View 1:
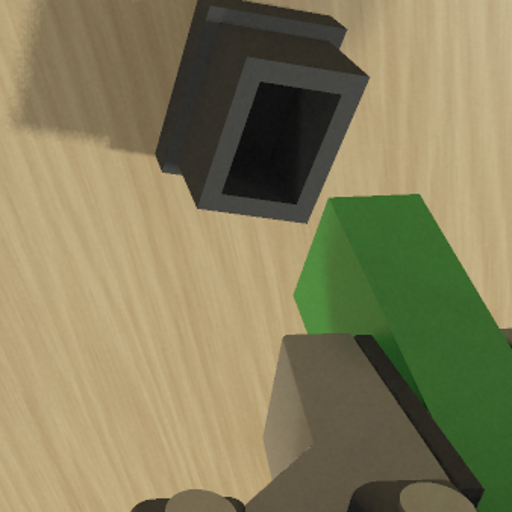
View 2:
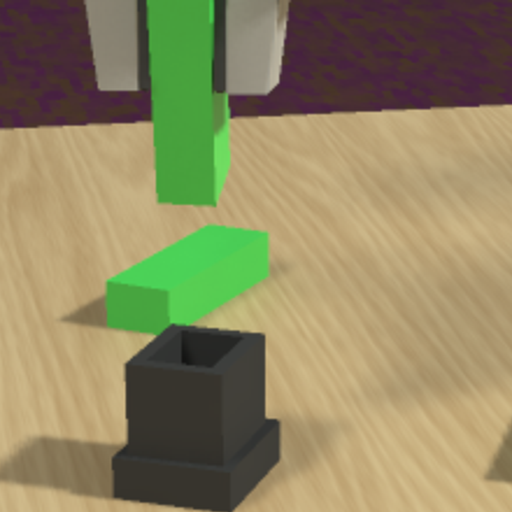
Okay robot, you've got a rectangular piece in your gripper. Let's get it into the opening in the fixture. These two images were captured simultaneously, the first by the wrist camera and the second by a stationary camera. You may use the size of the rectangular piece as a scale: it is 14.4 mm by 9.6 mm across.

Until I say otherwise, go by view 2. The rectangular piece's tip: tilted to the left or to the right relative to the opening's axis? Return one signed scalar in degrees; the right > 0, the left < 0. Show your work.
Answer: Tip at (194, 184)
20 mm back along its center line: (189, 68)
If it were straight, that would be at (191, 60)
The difference has a component of 2.5 px to the left
At about 6.32 px/mm, that's 2.5 / 6.32 = 0.4 mm
Its back end leans asin(0.4 / 20) = 1° that way, so its tip points to the right
=> 1
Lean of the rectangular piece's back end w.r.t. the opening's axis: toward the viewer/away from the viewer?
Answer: toward
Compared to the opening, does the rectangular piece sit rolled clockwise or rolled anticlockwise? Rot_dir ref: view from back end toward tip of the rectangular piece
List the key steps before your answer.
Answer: Across its tip, its midline runs from (165, 182) to (223, 185)
Matched to the opening, that would run from (166, 180) to (221, 188)
So it's rolled about 10° anticlockwise
=> anticlockwise
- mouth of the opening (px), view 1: (279, 146)
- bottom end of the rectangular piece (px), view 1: (352, 247)
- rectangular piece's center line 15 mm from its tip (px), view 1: (400, 350)
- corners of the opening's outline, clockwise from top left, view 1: (259, 81), (342, 94), (296, 204), (221, 194)
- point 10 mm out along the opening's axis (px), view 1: (301, 177)
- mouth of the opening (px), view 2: (196, 348)
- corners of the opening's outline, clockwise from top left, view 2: (146, 360), (181, 330), (244, 337), (211, 367)
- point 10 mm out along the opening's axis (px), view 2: (195, 291)
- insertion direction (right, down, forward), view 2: [0.00, 0.89, 0.46]
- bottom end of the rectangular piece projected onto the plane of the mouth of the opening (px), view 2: (196, 348)
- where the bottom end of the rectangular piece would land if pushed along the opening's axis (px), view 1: (280, 146)
